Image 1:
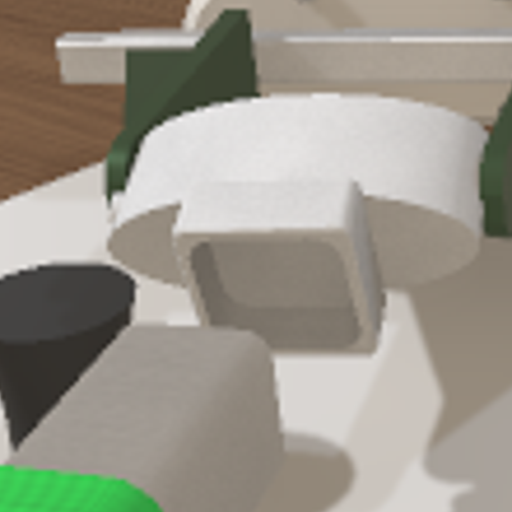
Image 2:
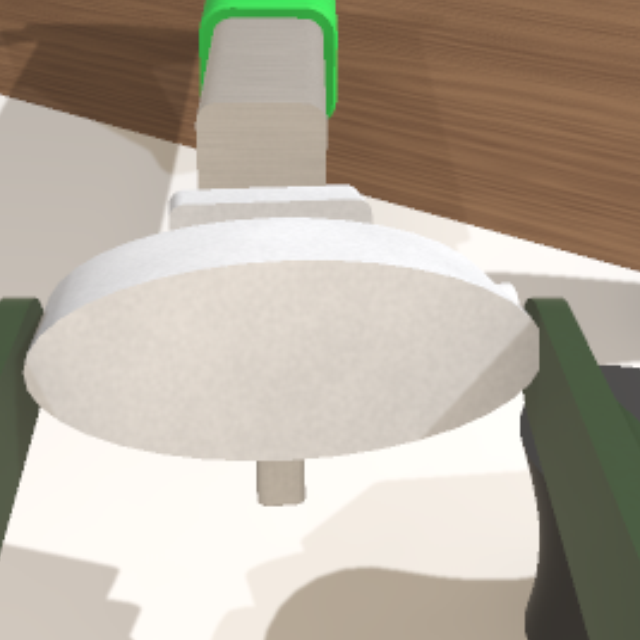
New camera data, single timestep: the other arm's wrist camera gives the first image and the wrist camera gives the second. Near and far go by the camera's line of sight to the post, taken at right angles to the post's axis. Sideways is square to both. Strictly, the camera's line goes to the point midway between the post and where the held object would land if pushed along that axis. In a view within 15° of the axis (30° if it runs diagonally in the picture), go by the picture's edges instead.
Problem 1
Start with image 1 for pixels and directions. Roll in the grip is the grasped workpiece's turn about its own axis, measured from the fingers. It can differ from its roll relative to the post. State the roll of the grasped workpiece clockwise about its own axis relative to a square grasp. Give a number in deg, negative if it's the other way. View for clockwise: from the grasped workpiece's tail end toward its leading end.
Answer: -1

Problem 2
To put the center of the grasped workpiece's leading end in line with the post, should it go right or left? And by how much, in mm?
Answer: 0.5 mm right

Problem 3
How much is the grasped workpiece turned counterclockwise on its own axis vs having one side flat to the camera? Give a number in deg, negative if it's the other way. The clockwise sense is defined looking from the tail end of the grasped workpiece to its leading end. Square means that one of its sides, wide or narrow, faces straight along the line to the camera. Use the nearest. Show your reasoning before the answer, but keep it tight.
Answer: Across its leading end, its midline runs from x=189, y=297 to x=364, y=294
Square to the camera, that would run from x=187, y=274 to x=363, y=318
So it's rolled about 21° clockwise
=> -21

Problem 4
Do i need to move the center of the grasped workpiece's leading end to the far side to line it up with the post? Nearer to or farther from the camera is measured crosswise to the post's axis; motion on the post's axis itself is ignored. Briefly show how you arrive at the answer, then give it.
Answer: Image 1: leading end at x=275, y=296, post at x=201, y=400
Image 2: leading end at x=265, y=281, post at x=261, y=161
Let g be the gap along the axis, d the offset away from image 1's camera, and s the offset to the right in image 1
s ≈ -0.5 mm
In image 1 it looks 16.6 mm out along the axis: 0.62 g - 0.79 d = 16.6
In image 2 it looks 14.9 mm out along the axis: 0.48 g + 0.64 d + 0.6 s = 14.9
Solving: g = 29.2 mm, d = 1.9 mm
=> no

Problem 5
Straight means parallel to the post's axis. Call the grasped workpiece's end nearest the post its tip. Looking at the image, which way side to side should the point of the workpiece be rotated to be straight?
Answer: Left

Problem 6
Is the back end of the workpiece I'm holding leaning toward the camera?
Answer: Yes.

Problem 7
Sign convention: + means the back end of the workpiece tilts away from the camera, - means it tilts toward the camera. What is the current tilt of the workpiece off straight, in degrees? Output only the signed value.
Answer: -11
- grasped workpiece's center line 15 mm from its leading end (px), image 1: x=294, y=217
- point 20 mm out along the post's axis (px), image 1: x=261, y=321
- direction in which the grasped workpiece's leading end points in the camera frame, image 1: [-0.20, 0.65, -0.73]
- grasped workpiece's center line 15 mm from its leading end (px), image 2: x=276, y=317
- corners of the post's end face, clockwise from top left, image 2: x=195, y=102, x=327, y=103, x=325, y=218, x=198, y=217
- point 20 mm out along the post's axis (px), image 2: x=256, y=233
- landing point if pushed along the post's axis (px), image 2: x=271, y=168
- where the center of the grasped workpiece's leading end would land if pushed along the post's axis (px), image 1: x=190, y=408
